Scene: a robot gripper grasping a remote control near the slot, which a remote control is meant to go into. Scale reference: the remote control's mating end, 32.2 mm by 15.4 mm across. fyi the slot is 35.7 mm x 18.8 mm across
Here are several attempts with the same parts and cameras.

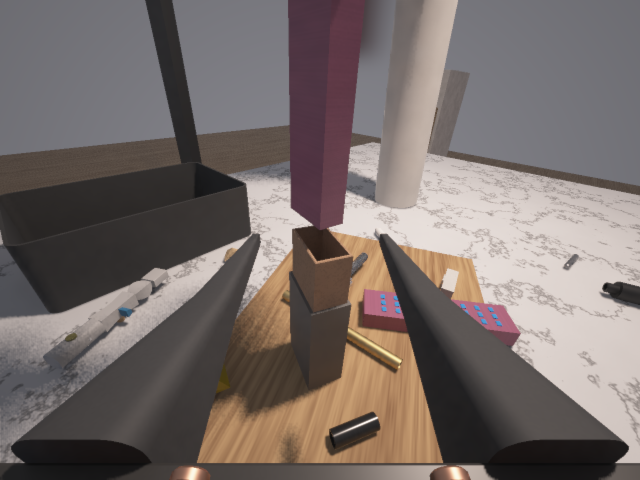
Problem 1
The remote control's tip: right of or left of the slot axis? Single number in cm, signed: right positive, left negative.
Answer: -0.4
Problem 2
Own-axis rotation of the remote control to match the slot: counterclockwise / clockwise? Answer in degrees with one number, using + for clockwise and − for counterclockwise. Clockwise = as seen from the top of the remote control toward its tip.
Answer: 11
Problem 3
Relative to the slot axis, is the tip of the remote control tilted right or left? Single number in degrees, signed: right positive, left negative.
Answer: 0
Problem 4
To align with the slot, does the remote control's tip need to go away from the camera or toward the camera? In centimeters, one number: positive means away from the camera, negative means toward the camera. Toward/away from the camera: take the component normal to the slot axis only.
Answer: -1.1
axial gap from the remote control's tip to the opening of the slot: 1.1 cm

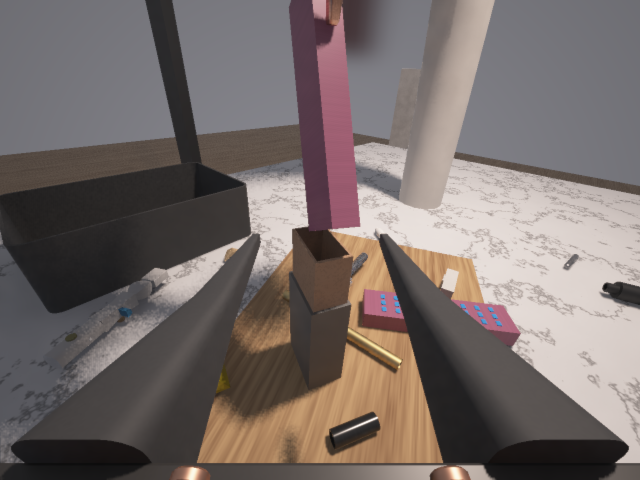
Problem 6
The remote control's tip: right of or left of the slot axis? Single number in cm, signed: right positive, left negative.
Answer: 0.6
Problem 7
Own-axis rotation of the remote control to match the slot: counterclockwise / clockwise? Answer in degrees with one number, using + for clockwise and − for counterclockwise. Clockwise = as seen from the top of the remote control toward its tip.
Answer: 1
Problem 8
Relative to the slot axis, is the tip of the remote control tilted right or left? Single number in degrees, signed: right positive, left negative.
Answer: 9
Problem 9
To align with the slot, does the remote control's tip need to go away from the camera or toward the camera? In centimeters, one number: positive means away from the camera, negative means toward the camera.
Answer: 0.4
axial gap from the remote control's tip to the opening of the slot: 1.0 cm

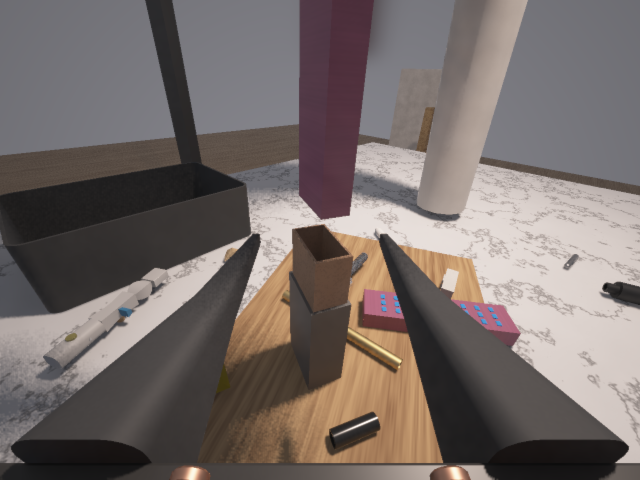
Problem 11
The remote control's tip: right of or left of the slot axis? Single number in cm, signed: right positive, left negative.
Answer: 0.0
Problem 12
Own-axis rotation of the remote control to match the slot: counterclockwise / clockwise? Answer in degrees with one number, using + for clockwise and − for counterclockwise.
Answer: 0
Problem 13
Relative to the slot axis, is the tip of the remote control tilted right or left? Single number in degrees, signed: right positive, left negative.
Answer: 0
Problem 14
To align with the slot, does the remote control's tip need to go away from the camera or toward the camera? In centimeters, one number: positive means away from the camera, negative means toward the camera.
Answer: 0.0
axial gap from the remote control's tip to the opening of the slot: 2.2 cm

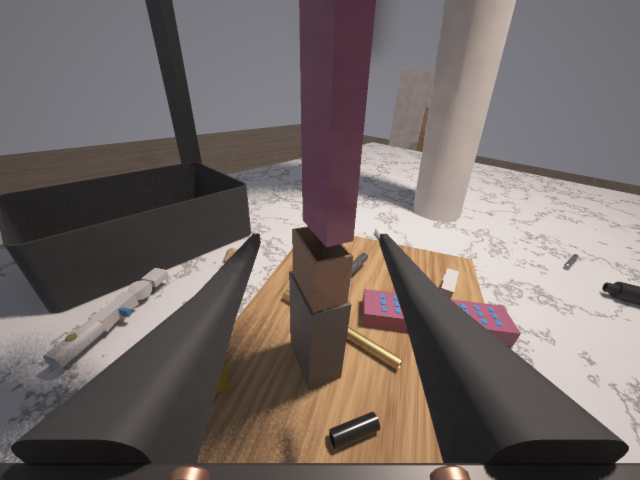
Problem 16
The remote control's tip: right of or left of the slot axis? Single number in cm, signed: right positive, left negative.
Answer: 0.3
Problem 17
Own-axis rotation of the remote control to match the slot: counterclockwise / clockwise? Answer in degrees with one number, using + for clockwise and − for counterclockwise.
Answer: 2
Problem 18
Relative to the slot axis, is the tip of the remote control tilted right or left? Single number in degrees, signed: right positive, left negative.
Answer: 2
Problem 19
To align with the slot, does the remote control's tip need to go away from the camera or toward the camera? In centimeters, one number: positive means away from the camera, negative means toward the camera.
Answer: 0.2
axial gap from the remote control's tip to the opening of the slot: 0.8 cm

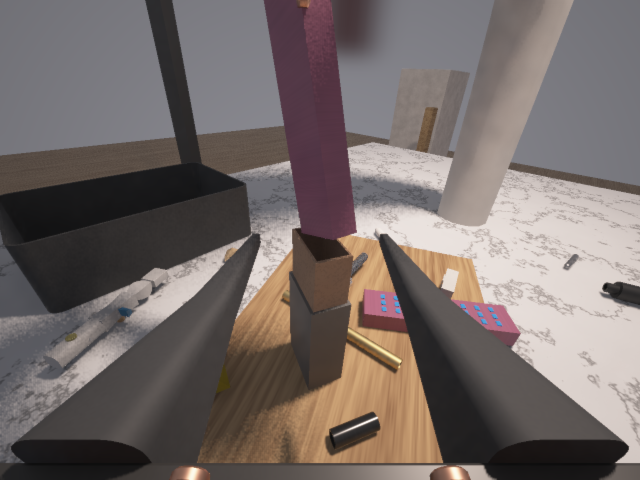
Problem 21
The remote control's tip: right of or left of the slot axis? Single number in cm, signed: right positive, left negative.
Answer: 0.4
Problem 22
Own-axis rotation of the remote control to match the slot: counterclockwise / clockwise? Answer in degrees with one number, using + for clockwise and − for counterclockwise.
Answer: 11
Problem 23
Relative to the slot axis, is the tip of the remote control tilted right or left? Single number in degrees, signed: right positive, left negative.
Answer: 11
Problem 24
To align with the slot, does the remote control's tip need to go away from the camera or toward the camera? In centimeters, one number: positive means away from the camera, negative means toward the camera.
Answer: 0.1
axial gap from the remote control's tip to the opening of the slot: 0.6 cm

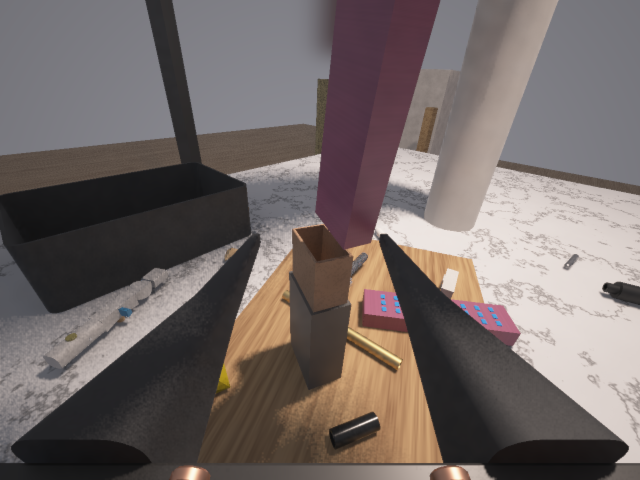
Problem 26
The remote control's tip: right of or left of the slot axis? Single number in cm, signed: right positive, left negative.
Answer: 1.1
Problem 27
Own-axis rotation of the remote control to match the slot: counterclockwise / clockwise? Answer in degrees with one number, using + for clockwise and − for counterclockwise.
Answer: 3
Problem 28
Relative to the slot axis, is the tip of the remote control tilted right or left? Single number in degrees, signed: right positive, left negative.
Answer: -4
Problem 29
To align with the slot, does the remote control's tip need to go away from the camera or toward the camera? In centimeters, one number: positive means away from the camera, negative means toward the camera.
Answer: 0.8
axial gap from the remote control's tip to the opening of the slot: 1.4 cm

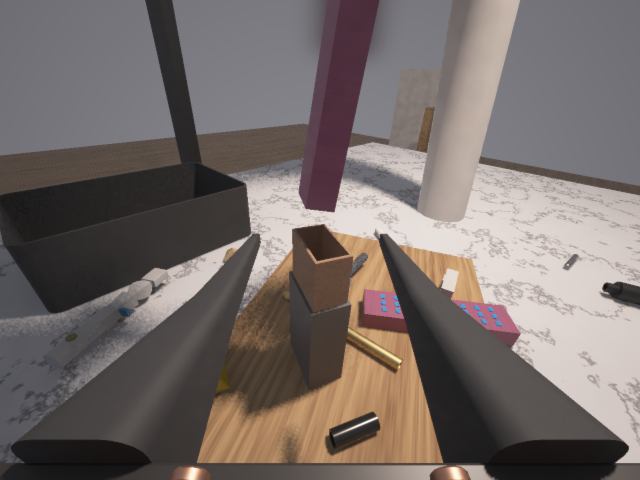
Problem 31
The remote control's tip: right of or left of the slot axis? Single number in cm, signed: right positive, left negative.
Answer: -0.4
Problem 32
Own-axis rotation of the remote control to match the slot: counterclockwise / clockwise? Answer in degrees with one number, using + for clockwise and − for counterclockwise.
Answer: -13
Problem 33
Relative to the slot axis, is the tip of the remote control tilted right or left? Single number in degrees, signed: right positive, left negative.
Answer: -8
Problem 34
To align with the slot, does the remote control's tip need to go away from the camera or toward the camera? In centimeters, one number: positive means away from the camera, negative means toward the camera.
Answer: -1.0
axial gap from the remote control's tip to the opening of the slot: 1.9 cm

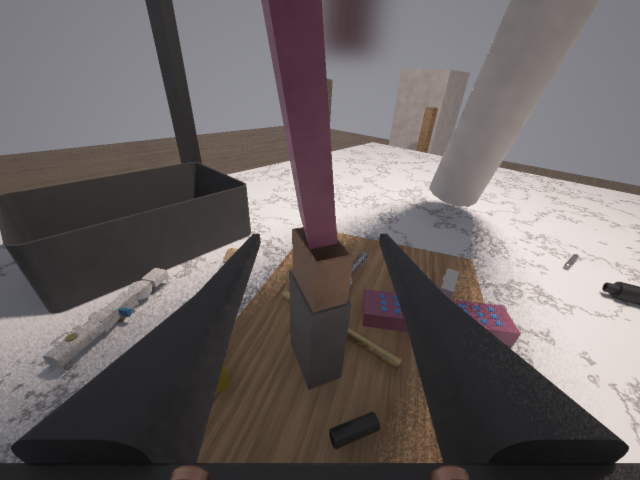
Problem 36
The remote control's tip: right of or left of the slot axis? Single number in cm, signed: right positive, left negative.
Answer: -0.2
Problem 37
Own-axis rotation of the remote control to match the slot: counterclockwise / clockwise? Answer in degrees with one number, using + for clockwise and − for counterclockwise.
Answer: -10
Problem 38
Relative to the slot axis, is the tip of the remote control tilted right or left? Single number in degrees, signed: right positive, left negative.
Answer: 7
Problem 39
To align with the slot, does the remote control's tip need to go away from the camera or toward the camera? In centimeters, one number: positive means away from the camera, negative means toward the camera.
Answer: -0.6
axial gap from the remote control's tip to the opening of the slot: 0.5 cm
